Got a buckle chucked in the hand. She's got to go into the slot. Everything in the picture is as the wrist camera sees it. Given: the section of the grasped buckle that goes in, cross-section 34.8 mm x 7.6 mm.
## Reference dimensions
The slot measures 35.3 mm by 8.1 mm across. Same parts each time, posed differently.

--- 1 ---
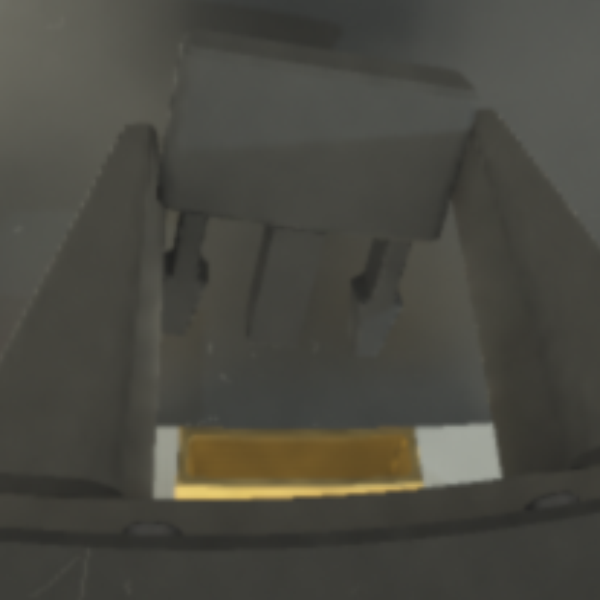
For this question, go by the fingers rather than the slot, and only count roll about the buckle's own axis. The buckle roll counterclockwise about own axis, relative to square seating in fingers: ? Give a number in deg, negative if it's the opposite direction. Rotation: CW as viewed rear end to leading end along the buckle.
3
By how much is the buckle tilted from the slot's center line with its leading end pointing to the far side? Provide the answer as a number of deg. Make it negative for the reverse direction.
-17
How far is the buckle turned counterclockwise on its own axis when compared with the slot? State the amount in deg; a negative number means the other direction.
1
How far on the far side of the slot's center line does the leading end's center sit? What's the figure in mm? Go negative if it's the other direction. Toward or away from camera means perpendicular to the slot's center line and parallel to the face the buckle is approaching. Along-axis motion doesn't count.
6.7
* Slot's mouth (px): [300, 457]
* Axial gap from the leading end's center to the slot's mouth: 22.8 mm

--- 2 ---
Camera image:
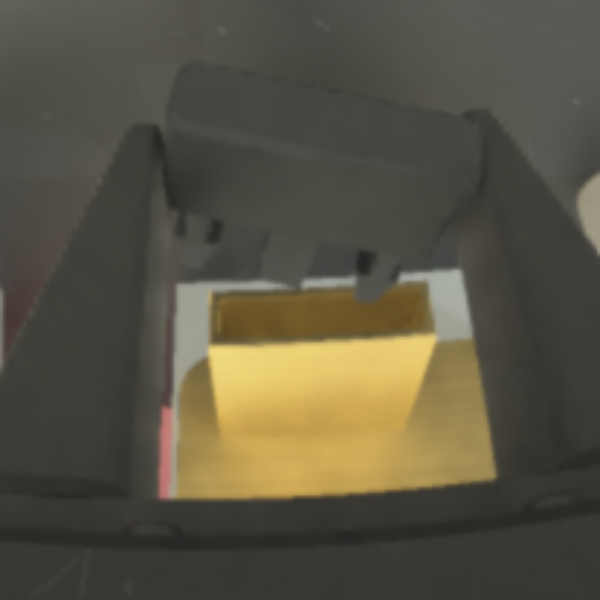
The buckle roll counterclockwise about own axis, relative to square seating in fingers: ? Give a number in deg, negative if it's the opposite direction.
-12
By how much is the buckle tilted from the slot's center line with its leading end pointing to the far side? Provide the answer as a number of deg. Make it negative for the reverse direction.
7
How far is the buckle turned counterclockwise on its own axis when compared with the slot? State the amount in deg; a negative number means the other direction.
-12
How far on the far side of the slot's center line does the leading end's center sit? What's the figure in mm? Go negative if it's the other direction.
1.4
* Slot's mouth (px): [321, 314]
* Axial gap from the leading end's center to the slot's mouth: 13.5 mm

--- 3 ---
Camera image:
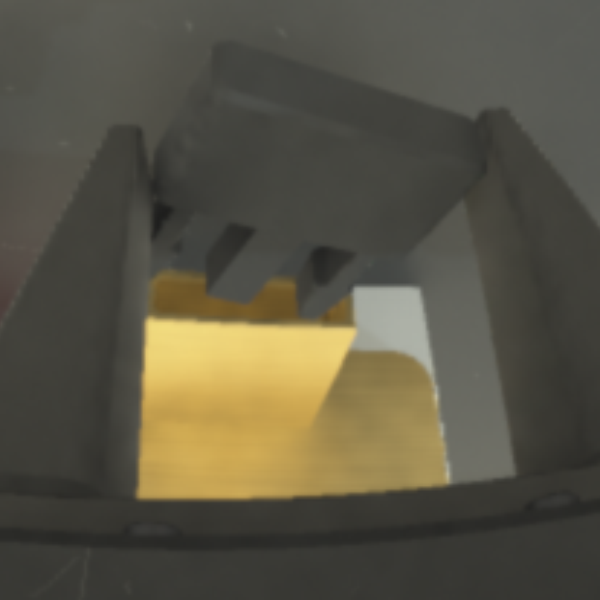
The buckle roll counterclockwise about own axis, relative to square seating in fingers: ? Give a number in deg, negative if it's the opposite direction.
0
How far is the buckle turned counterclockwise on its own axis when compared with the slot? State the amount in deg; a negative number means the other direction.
0
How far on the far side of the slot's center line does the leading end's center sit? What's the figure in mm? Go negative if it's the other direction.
-12.4
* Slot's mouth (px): [251, 299]
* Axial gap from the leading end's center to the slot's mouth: 22.4 mm

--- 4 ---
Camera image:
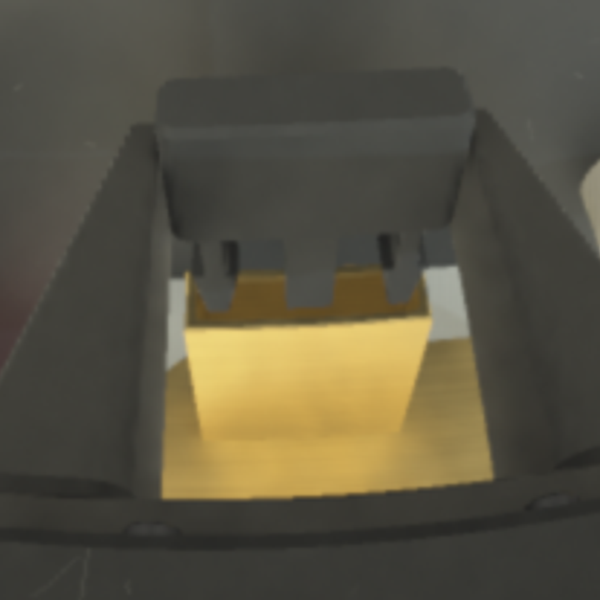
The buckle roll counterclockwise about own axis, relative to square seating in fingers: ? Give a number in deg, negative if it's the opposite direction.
0
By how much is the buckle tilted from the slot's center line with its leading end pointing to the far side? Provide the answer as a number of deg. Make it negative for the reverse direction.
0
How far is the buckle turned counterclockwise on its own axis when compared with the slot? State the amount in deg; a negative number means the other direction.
0
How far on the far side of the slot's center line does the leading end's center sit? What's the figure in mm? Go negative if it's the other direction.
0.0
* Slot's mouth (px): [307, 295]
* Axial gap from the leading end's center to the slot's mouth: 2.1 mm

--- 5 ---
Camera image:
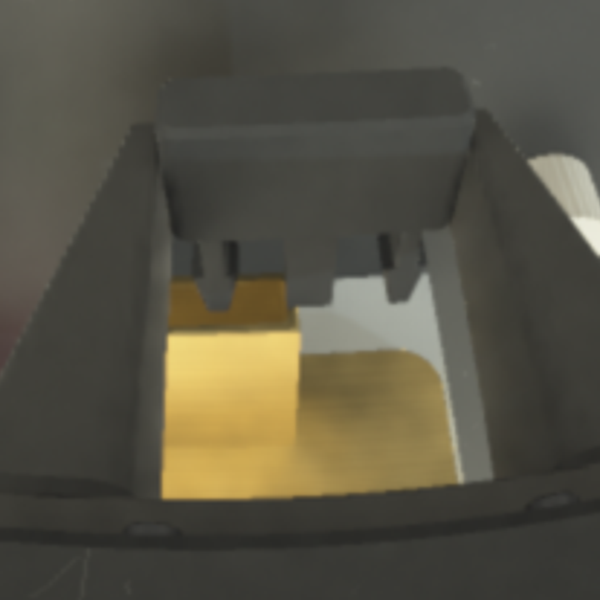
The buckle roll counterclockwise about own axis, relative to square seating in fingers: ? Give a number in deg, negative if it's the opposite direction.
0
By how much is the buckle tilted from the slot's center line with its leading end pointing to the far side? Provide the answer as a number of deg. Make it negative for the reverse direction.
0
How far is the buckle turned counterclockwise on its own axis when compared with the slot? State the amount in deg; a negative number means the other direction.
0
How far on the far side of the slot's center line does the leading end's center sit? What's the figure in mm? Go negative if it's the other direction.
1.2
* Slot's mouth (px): [173, 303]
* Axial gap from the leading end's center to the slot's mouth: 0.2 mm

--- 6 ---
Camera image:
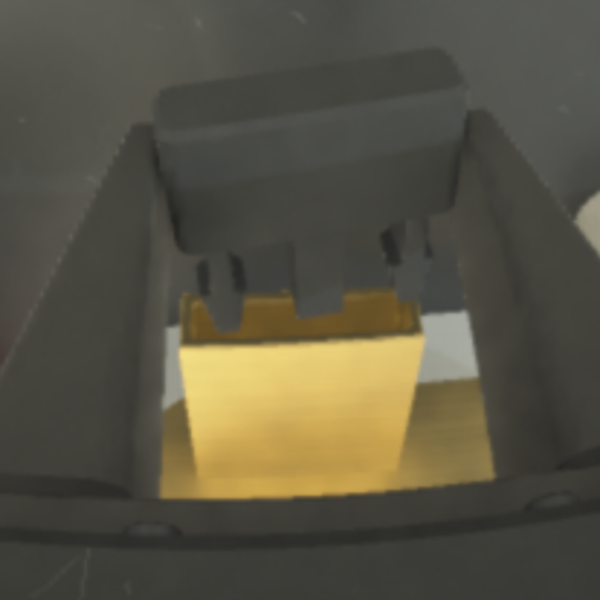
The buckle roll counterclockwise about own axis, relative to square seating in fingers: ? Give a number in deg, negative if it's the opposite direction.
7
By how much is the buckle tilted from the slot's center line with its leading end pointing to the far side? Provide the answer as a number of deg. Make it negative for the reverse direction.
2
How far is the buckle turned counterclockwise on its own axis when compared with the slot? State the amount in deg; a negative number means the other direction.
7
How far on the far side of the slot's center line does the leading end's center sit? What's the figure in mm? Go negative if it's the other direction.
-1.3
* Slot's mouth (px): [301, 316]
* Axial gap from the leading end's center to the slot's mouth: 6.2 mm

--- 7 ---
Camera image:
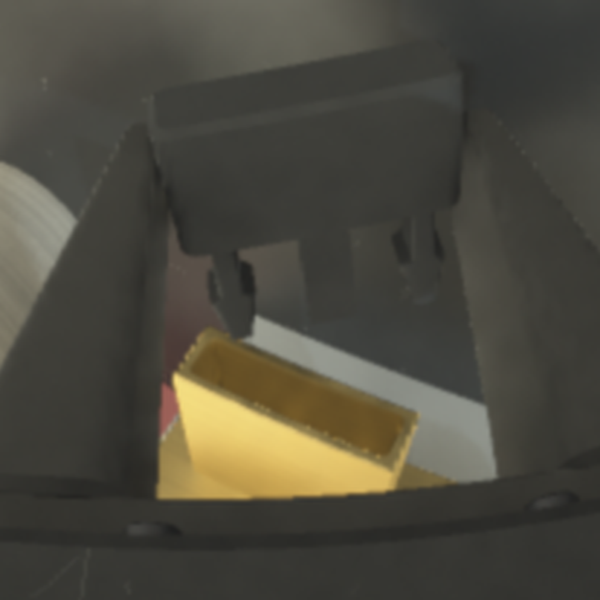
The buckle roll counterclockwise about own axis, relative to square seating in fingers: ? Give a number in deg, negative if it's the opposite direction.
6
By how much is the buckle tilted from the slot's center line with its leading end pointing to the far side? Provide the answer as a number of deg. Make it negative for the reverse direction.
-8
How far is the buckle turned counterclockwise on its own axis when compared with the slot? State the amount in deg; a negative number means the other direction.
35
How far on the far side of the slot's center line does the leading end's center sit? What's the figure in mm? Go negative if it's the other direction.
9.7
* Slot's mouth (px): [295, 396]
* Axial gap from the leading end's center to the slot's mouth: 13.7 mm

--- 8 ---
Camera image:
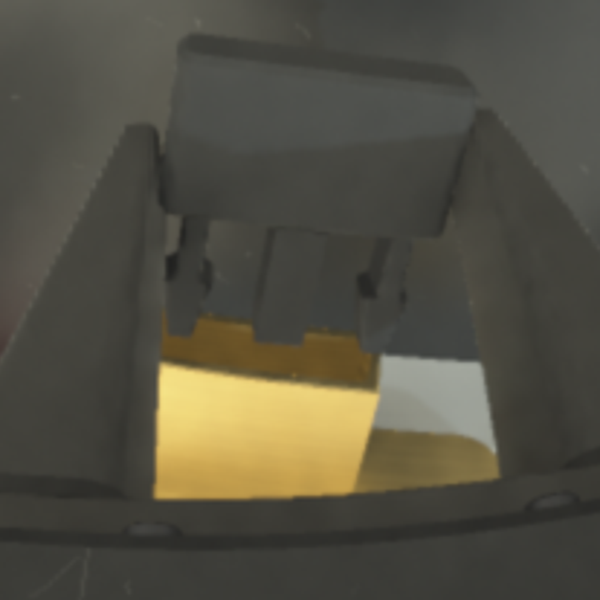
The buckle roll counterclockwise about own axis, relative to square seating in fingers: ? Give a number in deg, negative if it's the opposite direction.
2
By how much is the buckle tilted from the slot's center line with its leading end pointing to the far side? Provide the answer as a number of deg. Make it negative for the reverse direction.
-18
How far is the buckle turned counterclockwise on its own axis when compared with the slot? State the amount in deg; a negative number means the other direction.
10
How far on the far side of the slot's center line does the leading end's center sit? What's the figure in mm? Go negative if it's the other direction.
-1.1
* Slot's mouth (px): [254, 347]
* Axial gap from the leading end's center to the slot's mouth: 6.1 mm
